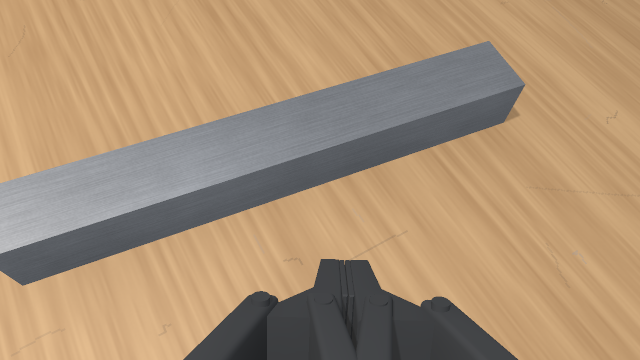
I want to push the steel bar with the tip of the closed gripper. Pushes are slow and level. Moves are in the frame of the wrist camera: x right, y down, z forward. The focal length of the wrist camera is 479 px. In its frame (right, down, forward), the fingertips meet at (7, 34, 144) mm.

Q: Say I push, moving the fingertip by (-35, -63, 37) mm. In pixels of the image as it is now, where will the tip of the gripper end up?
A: (244, 103)

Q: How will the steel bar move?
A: It slides, and turns clockwise by about 25° (seen from above).
